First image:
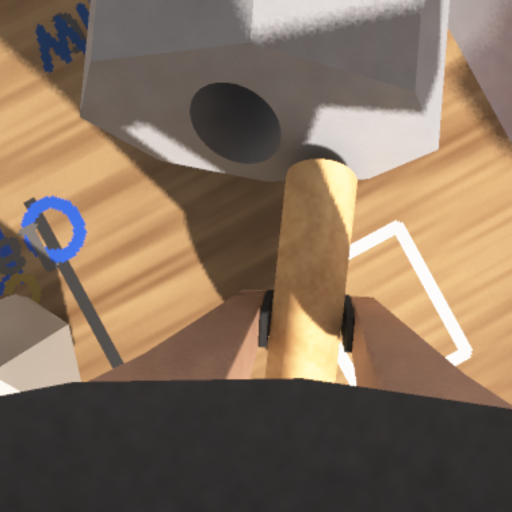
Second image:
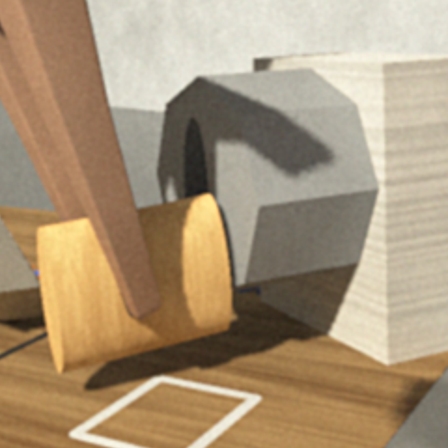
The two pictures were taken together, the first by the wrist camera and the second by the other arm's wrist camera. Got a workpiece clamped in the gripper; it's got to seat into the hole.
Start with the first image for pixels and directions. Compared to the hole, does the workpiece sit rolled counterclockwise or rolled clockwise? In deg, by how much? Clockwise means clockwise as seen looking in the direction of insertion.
Counterclockwise, 2°

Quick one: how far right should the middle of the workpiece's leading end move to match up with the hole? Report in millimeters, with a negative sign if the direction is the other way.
-16.8

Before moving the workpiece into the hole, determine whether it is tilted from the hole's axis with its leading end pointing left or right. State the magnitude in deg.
Right, 1°

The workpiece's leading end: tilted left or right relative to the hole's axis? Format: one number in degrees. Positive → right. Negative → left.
1

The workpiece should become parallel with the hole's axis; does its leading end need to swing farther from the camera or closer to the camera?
Farther

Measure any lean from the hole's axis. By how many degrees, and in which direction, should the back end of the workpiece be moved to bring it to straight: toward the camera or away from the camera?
4°, toward the camera

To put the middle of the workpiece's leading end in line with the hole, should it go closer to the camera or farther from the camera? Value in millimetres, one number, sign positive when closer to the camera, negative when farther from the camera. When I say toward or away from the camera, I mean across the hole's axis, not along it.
18.5

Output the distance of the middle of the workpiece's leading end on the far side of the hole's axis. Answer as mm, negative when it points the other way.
18.5
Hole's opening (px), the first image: [237, 130]
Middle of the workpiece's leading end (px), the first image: [321, 181]
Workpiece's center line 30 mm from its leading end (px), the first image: [306, 324]
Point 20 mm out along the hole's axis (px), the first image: [227, 243]
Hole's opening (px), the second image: [195, 184]
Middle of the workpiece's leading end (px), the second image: [216, 262]
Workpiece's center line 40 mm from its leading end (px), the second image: [77, 294]
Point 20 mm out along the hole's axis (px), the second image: [131, 192]
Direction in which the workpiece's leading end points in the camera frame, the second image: [0.91, -0.15, 0.38]
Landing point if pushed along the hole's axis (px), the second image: [225, 261]
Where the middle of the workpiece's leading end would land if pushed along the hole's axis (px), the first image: [322, 169]

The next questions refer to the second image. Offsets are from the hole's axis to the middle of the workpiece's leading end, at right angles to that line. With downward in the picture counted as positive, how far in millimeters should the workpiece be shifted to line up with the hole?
-22.3 mm

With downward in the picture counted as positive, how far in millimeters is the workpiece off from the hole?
+22.3 mm

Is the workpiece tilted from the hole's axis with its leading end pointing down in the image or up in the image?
Up

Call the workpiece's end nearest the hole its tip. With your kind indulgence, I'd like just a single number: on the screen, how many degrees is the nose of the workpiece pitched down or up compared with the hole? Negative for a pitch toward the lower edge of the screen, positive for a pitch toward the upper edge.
+3°
